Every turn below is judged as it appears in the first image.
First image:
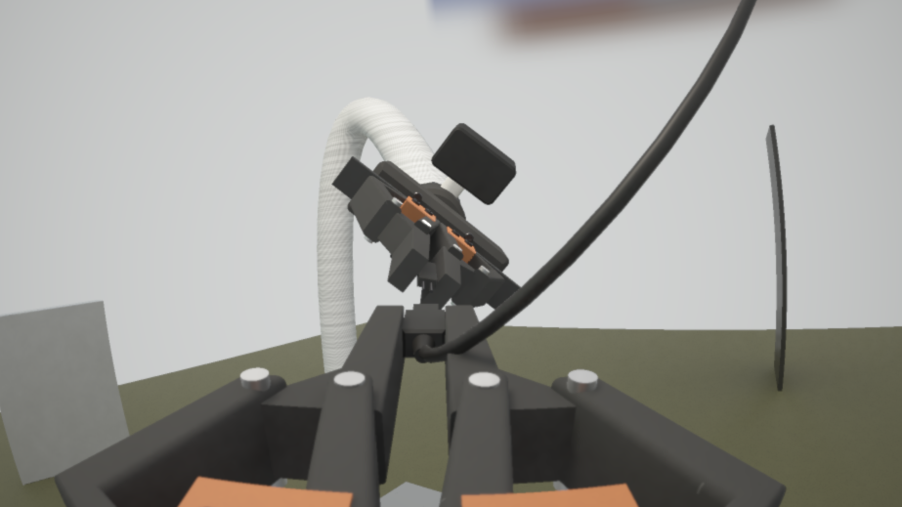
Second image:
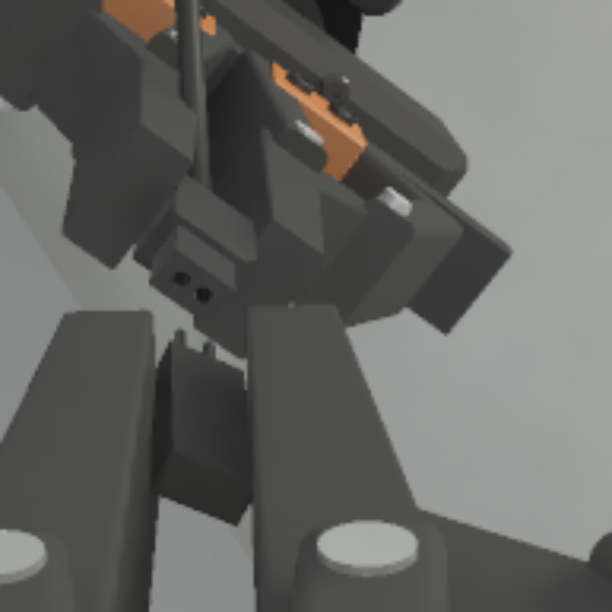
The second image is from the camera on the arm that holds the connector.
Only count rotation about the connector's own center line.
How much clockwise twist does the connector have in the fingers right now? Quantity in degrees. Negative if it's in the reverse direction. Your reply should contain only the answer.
-27
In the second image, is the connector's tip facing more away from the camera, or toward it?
away
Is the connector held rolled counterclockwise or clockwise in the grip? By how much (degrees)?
counterclockwise, 27°
